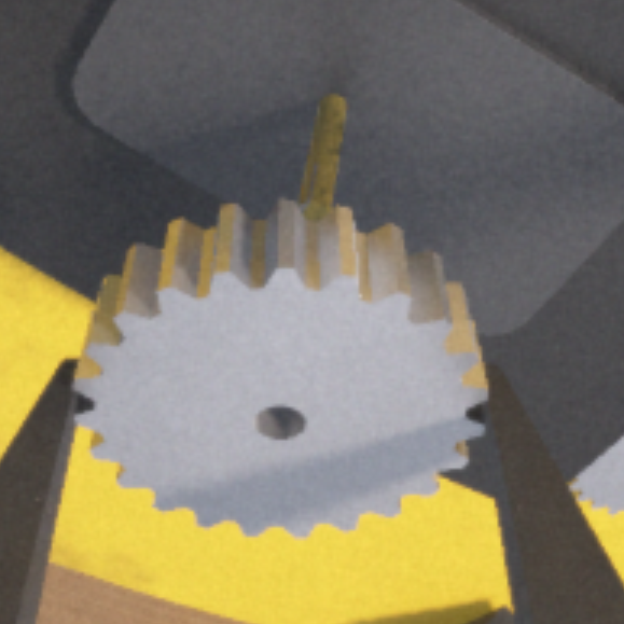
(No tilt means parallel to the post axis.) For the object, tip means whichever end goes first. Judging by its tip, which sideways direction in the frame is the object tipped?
Left
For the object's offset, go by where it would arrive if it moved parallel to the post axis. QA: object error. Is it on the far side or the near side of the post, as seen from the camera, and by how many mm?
Near side, 5 mm
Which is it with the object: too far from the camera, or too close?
Too close to the camera, 5 mm.
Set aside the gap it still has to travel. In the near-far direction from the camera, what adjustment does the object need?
Move it farther from the camera.
